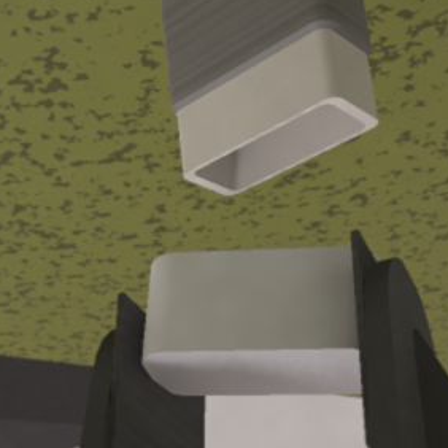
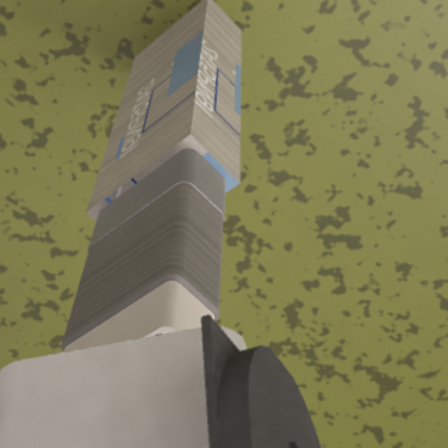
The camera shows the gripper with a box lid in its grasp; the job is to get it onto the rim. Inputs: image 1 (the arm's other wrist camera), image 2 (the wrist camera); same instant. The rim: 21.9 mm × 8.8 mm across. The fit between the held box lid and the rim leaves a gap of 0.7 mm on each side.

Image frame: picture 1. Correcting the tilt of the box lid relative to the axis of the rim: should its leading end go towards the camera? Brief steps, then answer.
If it were straight, the box lid would be seen about 69° from end-on
It's seen about 62° from end-on
Its rear end leans 69 - 62 = 7° towards the camera, so its leading end points away from the camera
Answer: yes
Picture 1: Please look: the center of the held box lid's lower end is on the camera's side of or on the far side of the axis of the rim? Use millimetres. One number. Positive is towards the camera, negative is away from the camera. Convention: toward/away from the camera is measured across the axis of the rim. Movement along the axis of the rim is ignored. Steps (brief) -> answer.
Picture 1: leading end at (267, 275), rim at (277, 150)
Picture 2: leading end at (126, 380), rim at (128, 382)
Let g be the gap along the axis, d the offset away from picture 1's camera, and s the offset to the right in picture 1
s ≈ -2.9 mm
In picture 1 it looks 14.2 mm out along the axis: 0.88 g + 0.47 d + 0.01 s = 14.2
In picture 2 it looks -0.1 mm out along the axis: 0.76 g - 0.62 d + 0.17 s = -0.1
Solving: g = 10.0 mm, d = 11.6 mm
Answer: -11.6
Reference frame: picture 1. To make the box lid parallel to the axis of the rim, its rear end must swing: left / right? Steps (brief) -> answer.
Leading end at (267, 275)
10 mm back along its center line: (263, 352)
If it were straight, that would be at (277, 355)
The difference has a component of 13.1 px left
At about 8.62 px/mm, that's 13.1 / 8.62 = 1.5 mm
Its rear end leans asin(1.5 / 10) = 9° that way, so its leading end points right
Answer: right
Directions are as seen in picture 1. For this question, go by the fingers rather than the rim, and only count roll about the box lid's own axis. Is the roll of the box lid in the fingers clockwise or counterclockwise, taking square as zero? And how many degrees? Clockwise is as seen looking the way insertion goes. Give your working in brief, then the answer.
Across its leading end, its midline runs from (159, 279) to (380, 271)
Square in the fingers, that would run from (169, 291) to (375, 258)
So it's rolled about 15° clockwise
Answer: 15° clockwise
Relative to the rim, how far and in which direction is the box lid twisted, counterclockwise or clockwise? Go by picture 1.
It's twisted 31° clockwise.
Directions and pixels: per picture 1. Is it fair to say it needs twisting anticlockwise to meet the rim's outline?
Yes
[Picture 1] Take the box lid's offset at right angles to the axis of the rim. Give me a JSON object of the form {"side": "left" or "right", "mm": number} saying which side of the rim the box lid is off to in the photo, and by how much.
{"side": "left", "mm": 2.9}
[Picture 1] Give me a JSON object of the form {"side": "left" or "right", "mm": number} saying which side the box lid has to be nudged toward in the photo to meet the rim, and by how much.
{"side": "right", "mm": 2.9}
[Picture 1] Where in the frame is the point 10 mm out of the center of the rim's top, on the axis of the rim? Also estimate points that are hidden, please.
(288, 234)
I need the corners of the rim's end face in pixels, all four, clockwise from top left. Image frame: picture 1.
(178, 176), (335, 94), (382, 123), (230, 197)
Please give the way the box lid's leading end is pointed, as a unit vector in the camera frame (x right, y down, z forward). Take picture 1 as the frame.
[0.06, -0.93, 0.37]
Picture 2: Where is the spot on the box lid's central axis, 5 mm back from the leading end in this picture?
(127, 424)
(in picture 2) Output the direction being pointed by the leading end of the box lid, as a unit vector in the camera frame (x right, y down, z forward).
[-0.03, -0.56, 0.83]
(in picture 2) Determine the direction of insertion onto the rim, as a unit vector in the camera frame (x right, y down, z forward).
[0.14, -0.47, 0.87]
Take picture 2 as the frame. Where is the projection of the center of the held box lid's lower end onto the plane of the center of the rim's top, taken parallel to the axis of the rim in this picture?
(138, 313)
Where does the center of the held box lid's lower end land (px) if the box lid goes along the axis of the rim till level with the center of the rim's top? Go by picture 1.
(258, 199)
